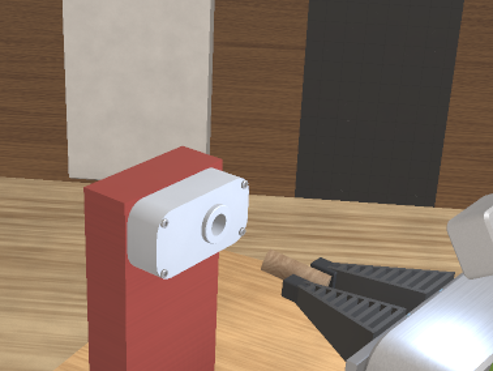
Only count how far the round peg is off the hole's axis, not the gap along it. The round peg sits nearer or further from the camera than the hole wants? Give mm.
Further, 6.3 mm.
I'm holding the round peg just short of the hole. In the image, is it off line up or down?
down
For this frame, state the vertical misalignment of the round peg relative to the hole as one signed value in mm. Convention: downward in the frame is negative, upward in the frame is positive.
-8.6 mm
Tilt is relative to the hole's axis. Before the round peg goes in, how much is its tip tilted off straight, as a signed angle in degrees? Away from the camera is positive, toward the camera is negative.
-21°
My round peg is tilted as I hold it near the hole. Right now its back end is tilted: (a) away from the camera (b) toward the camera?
a
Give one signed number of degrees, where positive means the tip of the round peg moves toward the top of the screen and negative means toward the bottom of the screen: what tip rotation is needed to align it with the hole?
-3
